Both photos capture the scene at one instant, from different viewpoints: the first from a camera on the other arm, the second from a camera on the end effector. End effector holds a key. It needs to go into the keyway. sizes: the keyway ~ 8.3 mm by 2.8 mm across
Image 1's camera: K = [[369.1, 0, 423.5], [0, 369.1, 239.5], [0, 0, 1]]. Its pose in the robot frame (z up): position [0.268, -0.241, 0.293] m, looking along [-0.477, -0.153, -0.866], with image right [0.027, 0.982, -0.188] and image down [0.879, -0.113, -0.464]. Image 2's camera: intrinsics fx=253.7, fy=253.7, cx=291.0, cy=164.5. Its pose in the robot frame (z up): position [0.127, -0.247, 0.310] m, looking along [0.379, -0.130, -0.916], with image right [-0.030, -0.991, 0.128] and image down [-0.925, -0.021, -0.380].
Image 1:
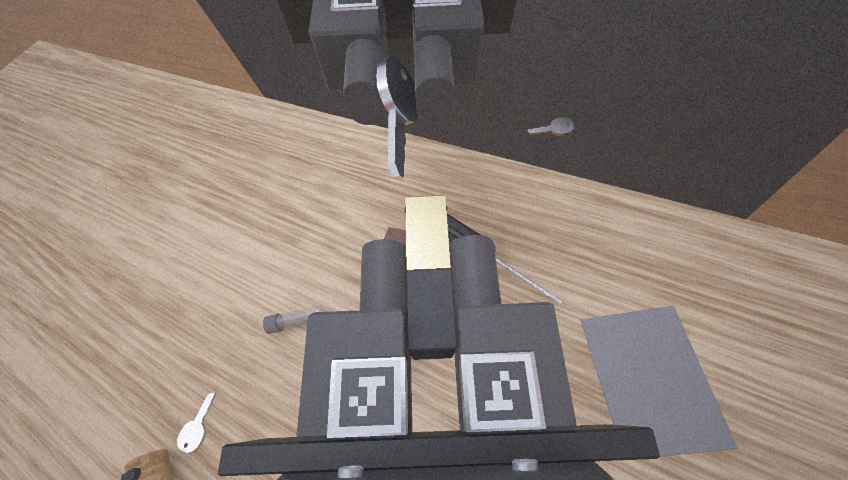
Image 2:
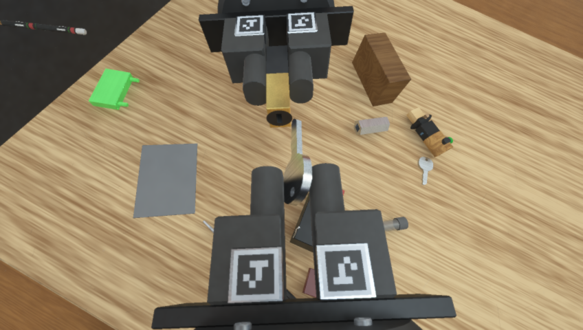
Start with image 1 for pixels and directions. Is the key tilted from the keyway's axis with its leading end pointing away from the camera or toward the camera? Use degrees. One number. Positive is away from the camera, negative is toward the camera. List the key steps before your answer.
Leading end at [398, 177]
30 mm back along its center line: [398, 99]
If it were straight, that would be at [397, 106]
The difference has a component of 7.9 px toward the camera
At about 2.21 px/mm, that's 7.9 / 2.21 = 3.6 mm
Its back end leans asin(3.6 / 30) = 7° that way, so its leading end points away from the camera
Answer: 7
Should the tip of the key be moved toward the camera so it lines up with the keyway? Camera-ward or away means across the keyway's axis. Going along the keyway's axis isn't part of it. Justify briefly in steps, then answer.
Image 1: leading end at [398, 177], keyway at [425, 209]
Image 2: leading end at [295, 120], keyway at [279, 118]
Let g be the gap along the axis, d the offset away from image 1's camera, and s the offset to the right in image 1
s ≈ -8.6 mm
In image 1 it looks 10.4 mm out along the axis: 0.87 g - 0.5 d - 0.02 s = 10.4
In image 2 it looks 1.2 mm out along the axis: 0.81 g + 0.58 d + 0.06 s = 1.2
Solving: g = 7.5 mm, d = -7.5 mm
Answer: No
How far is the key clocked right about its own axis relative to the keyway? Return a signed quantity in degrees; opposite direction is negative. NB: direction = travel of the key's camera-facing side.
-27
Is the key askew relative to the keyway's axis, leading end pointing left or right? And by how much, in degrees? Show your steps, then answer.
Leading end at [398, 177]
30 mm back along its center line: [398, 99]
If it were straight, that would be at [397, 106]
The difference has a component of 2.0 px right
At about 2.9 px/mm, that's 2.0 / 2.9 = 0.7 mm
Its back end leans asin(0.7 / 30) = 1° that way, so its leading end points left
Answer: Left, 1 degree
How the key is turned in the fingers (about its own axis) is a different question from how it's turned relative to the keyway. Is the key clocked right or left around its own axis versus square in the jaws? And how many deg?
Left, 27 degrees
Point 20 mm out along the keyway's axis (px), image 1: [423, 159]
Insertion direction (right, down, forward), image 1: [0.04, 0.90, -0.43]
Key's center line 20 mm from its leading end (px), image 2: [295, 153]
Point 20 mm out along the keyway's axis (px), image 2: [280, 151]
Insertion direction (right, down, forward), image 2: [-0.04, -0.90, 0.43]
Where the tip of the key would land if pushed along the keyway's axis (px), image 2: [294, 108]
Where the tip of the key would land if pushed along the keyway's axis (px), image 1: [398, 198]
